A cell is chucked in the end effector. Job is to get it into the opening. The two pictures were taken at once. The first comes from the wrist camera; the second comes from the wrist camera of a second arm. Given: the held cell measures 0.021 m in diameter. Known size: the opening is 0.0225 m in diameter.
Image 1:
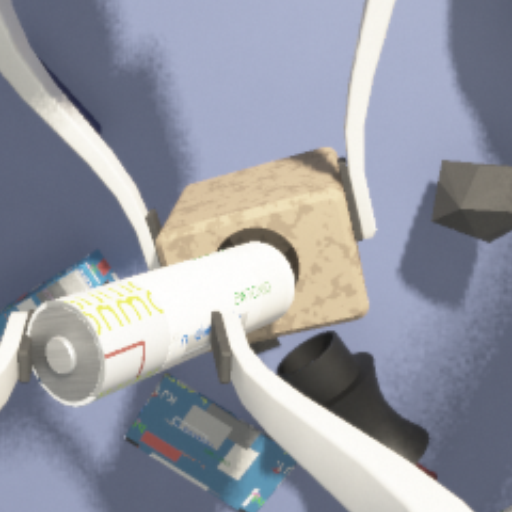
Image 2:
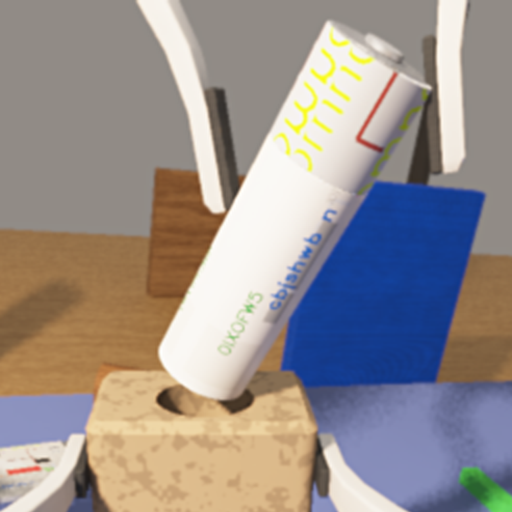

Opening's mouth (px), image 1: (255, 269)
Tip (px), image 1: (258, 283)
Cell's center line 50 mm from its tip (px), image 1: (131, 329)
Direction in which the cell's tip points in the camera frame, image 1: [0.64, -0.26, 0.72]
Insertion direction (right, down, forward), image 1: [0.19, -0.42, 0.89]
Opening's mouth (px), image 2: (205, 398)
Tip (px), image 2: (202, 369)
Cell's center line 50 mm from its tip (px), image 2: (319, 163)
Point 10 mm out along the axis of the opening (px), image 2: (205, 355)
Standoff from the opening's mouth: 6 mm
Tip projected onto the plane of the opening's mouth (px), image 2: (202, 395)
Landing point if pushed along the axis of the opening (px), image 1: (259, 274)

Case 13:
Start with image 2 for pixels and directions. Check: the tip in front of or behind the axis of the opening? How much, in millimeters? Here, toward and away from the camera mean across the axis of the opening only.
Behind, 2 mm

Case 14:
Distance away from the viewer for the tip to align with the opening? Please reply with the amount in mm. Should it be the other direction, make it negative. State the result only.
-2

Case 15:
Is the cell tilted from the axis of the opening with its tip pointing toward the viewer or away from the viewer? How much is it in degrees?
Away, 14°

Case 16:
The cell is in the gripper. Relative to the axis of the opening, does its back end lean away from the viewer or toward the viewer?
Toward

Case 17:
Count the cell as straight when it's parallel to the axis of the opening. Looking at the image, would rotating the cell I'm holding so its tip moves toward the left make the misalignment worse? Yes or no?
Yes

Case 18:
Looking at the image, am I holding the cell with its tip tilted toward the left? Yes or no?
Yes
